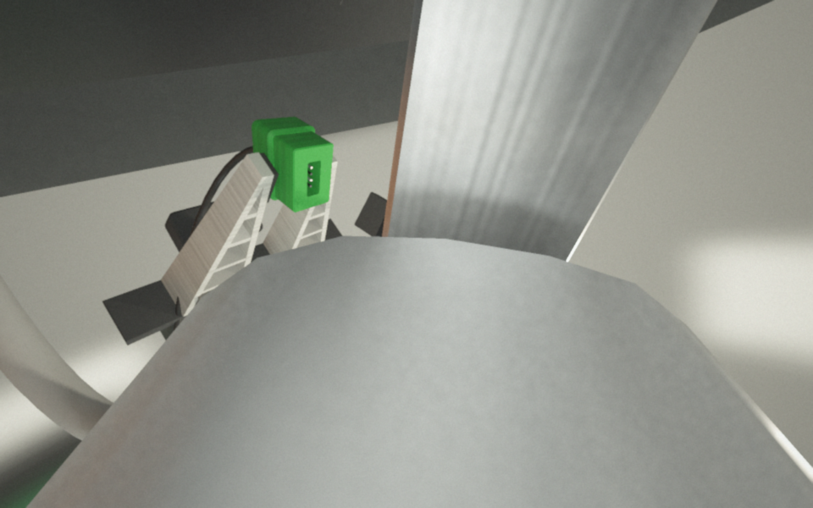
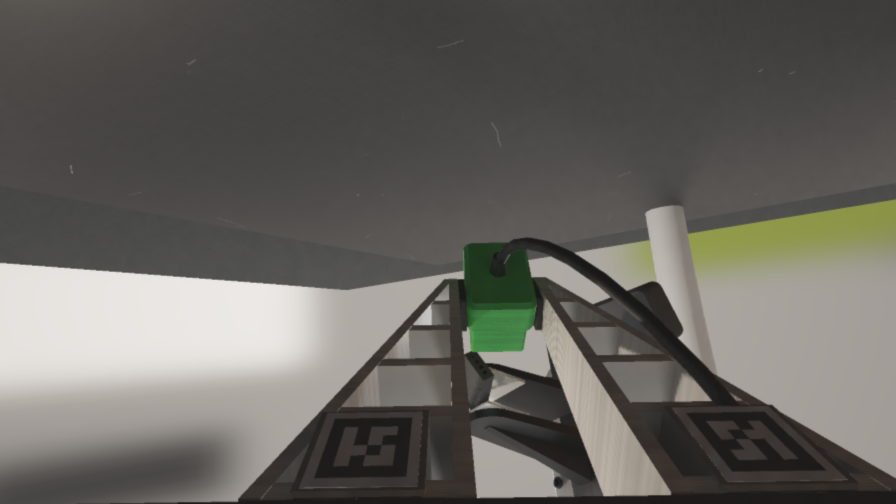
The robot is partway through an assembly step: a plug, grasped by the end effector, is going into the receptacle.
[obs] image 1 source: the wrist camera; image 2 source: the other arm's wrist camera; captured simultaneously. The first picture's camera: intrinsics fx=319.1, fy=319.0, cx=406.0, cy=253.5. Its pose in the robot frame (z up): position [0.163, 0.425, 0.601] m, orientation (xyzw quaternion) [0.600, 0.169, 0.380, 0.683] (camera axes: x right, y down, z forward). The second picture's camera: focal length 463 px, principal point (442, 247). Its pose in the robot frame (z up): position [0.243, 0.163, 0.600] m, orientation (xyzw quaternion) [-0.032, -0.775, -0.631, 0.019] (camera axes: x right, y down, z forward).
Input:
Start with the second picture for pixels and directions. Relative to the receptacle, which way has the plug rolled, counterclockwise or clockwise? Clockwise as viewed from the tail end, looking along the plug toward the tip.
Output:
clockwise
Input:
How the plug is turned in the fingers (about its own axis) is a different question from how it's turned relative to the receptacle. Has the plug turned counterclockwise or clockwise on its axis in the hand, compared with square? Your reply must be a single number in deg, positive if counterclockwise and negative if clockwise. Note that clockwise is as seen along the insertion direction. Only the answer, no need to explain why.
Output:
-30
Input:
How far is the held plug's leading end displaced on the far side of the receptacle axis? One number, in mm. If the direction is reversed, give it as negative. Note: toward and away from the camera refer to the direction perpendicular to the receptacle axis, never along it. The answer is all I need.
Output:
-1.9
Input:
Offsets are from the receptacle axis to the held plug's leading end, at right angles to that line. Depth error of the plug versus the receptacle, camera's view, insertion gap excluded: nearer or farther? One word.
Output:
nearer
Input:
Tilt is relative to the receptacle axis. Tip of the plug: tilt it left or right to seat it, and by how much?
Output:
Left by 4°
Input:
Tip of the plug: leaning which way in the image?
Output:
Right
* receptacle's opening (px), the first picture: (313, 179)
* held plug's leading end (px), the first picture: (365, 209)
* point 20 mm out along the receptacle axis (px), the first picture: (350, 204)
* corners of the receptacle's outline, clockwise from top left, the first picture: (307, 162), (321, 160), (319, 193), (306, 197)
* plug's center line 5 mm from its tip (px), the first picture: (376, 215)
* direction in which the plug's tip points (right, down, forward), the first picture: [-0.78, -0.51, 0.36]
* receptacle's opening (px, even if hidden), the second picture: (494, 321)
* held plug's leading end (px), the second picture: (479, 364)
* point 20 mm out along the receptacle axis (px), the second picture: (491, 355)
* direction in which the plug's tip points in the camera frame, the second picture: [0.05, -0.74, -0.67]
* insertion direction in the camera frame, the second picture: [-0.02, -0.74, -0.68]
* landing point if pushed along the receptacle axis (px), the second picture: (481, 324)
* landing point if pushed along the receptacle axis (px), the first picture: (323, 180)
